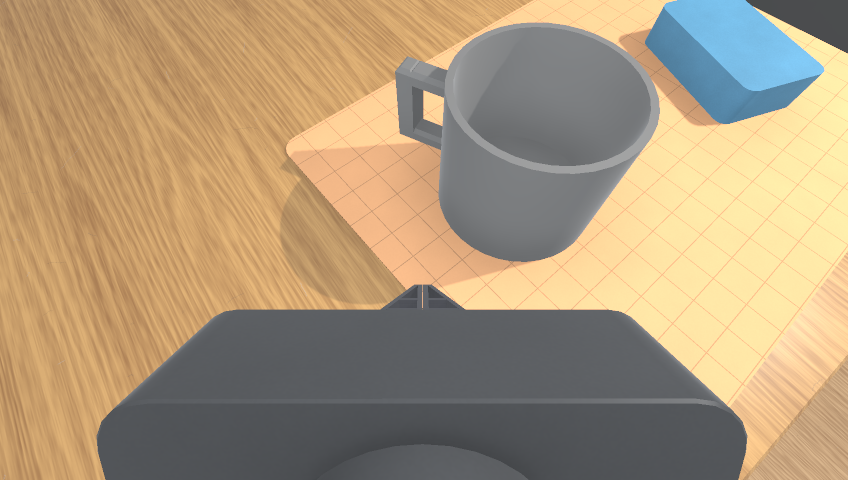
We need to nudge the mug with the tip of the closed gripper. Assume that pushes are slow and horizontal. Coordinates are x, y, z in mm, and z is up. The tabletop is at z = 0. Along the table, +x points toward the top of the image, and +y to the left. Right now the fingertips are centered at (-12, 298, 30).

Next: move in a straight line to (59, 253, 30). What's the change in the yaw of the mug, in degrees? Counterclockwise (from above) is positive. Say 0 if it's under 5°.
0

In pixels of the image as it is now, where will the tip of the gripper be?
(511, 161)

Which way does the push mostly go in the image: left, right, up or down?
up

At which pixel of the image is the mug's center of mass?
(515, 155)
